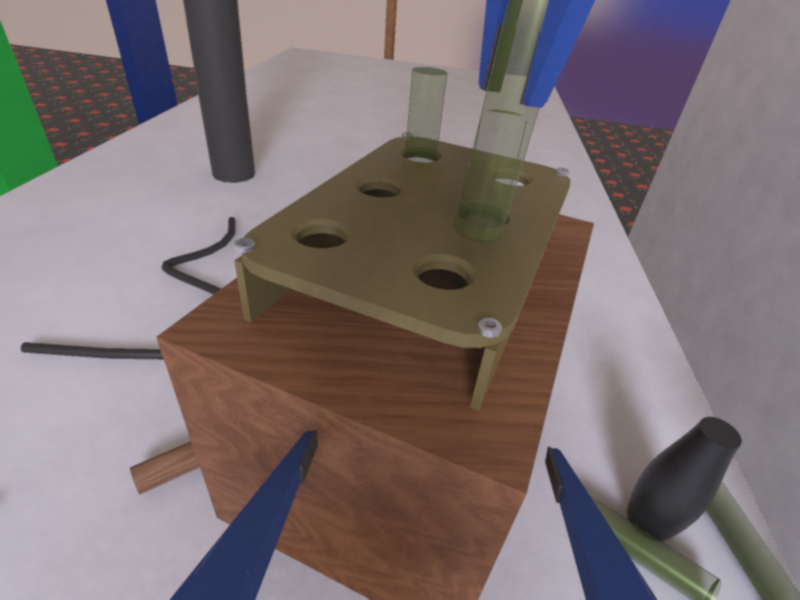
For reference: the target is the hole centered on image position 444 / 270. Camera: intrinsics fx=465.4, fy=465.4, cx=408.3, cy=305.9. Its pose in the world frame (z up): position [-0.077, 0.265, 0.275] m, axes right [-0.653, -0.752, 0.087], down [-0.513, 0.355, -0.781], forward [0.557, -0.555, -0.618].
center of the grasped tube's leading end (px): (477, 232)
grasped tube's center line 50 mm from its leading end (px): (523, 59)
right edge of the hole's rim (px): (471, 275)
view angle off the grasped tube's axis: 69°
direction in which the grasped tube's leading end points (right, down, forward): [-0.17, 0.83, 0.53]
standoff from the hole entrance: 7.7 mm
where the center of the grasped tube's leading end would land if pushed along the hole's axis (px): (472, 253)
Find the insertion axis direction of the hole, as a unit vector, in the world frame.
[0.00, 0.00, -1.00]
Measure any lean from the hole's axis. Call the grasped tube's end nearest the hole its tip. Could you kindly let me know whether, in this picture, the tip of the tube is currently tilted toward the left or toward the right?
The tip is tilted toward the left.
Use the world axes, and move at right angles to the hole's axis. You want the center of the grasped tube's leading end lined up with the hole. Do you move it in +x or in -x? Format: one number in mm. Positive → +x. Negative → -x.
-2.2
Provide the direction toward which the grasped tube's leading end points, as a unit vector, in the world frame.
[-0.02, 0.13, -0.99]
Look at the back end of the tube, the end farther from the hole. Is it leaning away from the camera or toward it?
Away
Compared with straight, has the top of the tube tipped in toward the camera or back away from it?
It has tipped 7 degrees back away from the camera.
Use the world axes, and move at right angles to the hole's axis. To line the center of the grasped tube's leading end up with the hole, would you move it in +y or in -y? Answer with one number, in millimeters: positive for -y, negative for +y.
-15.4
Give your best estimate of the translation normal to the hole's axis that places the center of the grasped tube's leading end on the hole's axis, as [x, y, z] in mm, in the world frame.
[-2.2, 15.4, 0.0]
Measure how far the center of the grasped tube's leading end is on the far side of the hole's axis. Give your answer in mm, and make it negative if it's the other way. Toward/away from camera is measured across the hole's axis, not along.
13.4
